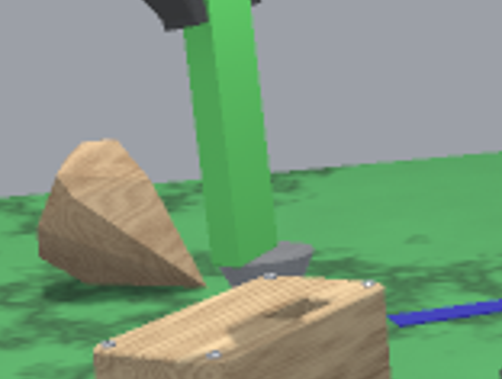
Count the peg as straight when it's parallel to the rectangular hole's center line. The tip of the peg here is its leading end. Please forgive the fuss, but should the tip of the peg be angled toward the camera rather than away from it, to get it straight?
Yes

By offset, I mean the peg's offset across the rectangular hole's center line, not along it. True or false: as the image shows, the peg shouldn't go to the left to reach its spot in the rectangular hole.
True

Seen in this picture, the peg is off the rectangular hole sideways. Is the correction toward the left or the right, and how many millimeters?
Toward the right, 15.1 mm

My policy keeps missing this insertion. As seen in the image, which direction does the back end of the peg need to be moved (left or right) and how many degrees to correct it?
Right, 2 degrees

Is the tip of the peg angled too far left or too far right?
Too far right

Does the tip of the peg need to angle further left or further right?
Further left
